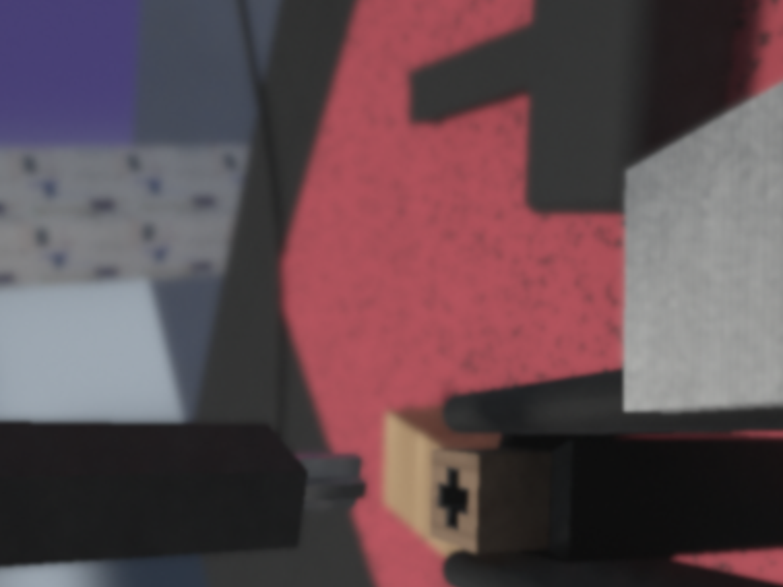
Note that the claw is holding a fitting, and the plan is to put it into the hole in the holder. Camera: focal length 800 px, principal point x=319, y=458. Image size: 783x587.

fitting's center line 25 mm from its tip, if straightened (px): x=81, y=487
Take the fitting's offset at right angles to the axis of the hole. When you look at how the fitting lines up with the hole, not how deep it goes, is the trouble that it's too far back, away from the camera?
No
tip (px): x=357, y=480
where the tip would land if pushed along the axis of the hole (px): x=462, y=477
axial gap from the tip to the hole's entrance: 11 mm
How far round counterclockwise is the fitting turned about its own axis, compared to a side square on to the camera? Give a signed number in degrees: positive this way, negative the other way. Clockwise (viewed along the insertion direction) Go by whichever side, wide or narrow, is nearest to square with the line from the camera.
-24
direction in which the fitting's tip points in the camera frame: [0.94, -0.01, 0.35]
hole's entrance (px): x=452, y=498
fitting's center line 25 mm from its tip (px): x=81, y=487
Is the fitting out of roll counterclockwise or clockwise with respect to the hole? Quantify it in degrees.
clockwise, 18°
